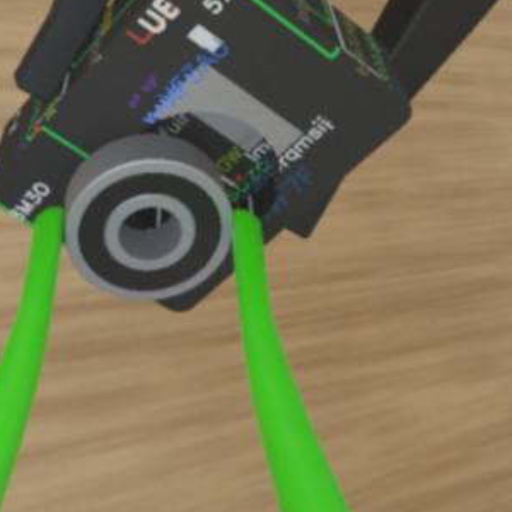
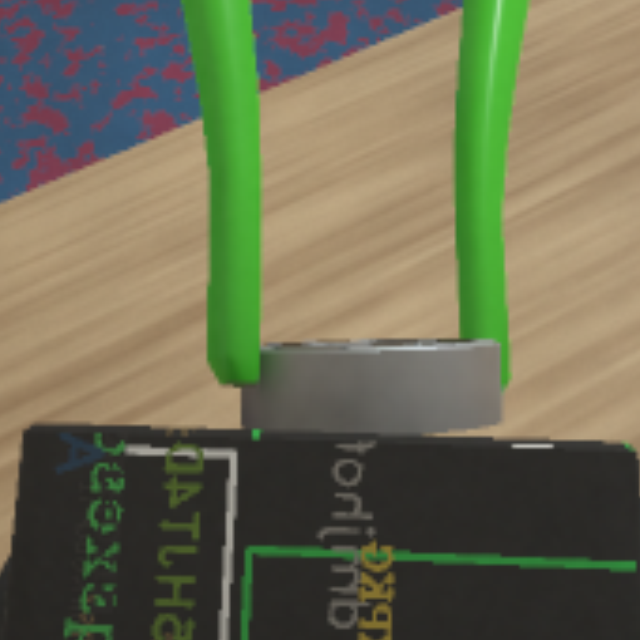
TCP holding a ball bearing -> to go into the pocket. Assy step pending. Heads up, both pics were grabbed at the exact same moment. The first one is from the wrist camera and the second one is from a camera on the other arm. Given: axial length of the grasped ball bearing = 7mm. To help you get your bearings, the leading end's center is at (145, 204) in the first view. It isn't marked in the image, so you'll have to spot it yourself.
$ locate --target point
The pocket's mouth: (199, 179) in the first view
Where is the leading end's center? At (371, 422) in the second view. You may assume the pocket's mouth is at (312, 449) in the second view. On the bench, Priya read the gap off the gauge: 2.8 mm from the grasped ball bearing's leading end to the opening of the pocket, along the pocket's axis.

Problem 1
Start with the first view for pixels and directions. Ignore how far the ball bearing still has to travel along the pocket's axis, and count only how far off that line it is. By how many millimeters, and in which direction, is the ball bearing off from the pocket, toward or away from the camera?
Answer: 3 mm away from the camera
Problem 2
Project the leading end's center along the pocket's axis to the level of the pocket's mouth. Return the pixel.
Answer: (146, 192)
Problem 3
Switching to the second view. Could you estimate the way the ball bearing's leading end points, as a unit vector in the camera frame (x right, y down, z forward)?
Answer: [0.02, 0.99, -0.12]
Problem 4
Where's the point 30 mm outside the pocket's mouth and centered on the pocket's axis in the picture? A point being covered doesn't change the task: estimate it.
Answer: (326, 110)
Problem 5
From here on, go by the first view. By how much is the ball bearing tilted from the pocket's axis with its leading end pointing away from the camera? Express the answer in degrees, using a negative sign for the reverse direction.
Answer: 5
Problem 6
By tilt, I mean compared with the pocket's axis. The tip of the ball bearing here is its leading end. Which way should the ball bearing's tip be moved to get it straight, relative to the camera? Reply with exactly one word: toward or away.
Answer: toward
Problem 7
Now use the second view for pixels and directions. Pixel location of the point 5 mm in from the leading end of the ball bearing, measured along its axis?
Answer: (370, 366)
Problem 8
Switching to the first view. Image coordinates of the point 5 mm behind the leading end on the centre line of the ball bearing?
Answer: (148, 225)
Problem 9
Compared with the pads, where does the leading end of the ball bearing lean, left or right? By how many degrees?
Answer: 6 degrees left
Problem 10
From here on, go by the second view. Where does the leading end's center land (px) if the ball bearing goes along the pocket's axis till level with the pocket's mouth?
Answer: (370, 454)
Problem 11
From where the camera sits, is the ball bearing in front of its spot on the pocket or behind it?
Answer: behind
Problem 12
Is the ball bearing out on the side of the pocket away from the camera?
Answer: Yes
